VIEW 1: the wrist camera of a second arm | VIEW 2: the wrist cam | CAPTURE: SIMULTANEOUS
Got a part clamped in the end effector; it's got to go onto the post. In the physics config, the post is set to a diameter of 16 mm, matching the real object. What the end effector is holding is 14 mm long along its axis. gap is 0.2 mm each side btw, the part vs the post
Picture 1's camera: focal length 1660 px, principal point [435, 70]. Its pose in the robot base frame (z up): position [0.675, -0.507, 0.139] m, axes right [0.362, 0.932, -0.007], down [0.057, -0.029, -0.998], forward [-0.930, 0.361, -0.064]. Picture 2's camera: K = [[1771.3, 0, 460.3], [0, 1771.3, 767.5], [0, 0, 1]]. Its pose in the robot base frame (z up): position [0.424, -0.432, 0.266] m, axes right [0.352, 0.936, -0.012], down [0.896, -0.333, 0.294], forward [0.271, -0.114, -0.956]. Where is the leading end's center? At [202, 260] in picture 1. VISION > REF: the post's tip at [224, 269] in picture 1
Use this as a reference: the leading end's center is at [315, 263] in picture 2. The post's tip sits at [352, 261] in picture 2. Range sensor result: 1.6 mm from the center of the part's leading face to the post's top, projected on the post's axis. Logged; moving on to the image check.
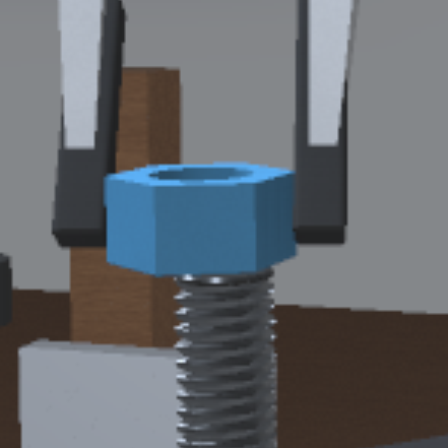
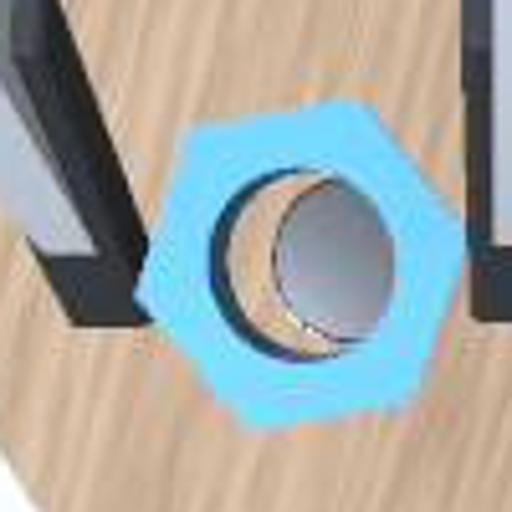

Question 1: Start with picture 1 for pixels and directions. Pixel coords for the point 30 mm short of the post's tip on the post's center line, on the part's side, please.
[221, 78]
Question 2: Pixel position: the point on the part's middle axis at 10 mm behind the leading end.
[201, 196]
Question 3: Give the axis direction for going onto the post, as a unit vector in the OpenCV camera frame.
[0.01, 1.00, 0.06]
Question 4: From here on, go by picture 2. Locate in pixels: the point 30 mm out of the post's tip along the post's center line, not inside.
[325, 268]
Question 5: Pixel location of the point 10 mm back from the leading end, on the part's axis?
[305, 265]
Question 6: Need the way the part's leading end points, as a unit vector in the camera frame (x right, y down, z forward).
[0.01, -0.29, 0.96]
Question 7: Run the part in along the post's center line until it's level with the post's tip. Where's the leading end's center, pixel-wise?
[317, 263]
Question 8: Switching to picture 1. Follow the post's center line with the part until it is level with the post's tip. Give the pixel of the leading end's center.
[202, 270]
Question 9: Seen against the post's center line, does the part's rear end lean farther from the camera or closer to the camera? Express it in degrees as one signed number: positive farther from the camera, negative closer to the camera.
0
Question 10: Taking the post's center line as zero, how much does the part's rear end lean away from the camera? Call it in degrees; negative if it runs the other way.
0
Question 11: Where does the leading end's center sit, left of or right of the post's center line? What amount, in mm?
3.4 mm left
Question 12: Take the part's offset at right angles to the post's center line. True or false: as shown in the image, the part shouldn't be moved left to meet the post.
True
